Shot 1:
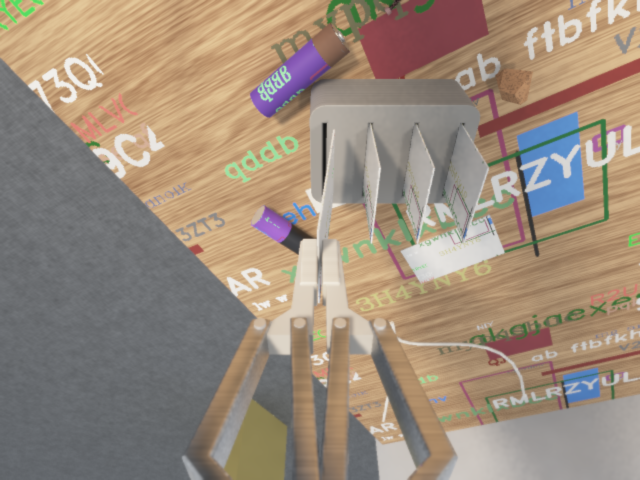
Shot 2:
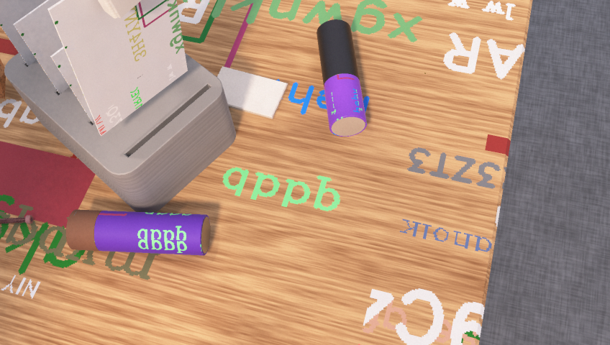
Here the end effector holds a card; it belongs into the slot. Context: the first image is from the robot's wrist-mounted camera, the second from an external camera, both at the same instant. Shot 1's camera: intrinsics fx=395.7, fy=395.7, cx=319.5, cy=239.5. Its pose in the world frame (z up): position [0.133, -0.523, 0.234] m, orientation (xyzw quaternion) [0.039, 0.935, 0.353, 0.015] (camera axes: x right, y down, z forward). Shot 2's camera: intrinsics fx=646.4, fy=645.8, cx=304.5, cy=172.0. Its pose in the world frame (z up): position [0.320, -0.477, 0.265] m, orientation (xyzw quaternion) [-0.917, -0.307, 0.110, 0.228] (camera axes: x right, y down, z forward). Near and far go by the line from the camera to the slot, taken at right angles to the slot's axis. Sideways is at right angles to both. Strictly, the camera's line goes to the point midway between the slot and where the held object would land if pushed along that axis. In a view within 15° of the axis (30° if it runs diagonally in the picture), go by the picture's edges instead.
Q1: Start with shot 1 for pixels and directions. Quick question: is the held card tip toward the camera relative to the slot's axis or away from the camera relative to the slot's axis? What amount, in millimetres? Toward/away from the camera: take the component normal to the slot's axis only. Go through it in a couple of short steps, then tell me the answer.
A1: Shot 1: tip at (333, 167), slot at (324, 162)
Shot 2: tip at (145, 102), slot at (168, 118)
Let g be the gap along the axis, d the offset away from shot 1's camera, and s the offset to the right in shot 1
s ≈ 5.6 mm
In shot 1 it looks 3.2 mm out along the axis: 0.51 g + 0.86 d - 0.02 s = 3.2
In shot 2 it looks -7.1 mm across the axis (right is positive): 0.91 d - 0.42 s = -7.1
Solving: g = 15.3 mm, d = -5.2 mm
Answer: 5.2 mm toward

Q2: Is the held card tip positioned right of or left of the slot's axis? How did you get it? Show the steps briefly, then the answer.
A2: Tip at (333, 167), slot at (324, 162)
Gap along the axis ≈ 15.5 mm
Pushed straight in, it lands at (332, 155)
Its miss has a component of 8.4 px right
Scale that way ≈ 1.49 px/mm
Offset = 8.4 / 1.49 = 5.6 mm
Answer: right

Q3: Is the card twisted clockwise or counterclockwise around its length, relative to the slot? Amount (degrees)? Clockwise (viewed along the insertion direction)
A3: 0 degrees

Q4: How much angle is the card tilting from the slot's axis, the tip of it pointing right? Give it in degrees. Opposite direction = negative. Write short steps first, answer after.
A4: Tip at (333, 167)
50 mm back along its center line: (325, 220)
If it were straight, that would be at (335, 216)
The difference has a component of 10.0 px left
At about 1.84 px/mm, that's 10.0 / 1.84 = 5.4 mm
Its rear end leans asin(5.4 / 50) = 6° that way, so its tip points right
Answer: 6

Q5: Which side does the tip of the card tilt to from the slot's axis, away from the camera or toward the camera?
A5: toward

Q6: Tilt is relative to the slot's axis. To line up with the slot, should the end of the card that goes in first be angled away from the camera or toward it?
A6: away
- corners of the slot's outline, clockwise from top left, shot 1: (322, 123), (326, 123), (326, 196), (322, 196)
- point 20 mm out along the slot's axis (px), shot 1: (324, 178)
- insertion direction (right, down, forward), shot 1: [0.00, -0.66, 0.75]
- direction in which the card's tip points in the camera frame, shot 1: [0.11, -0.71, 0.70]
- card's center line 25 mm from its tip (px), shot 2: (136, 70)
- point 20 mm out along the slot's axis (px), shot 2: (158, 95)
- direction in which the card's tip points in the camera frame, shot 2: [-0.06, 0.47, 0.88]
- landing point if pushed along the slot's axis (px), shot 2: (153, 119)
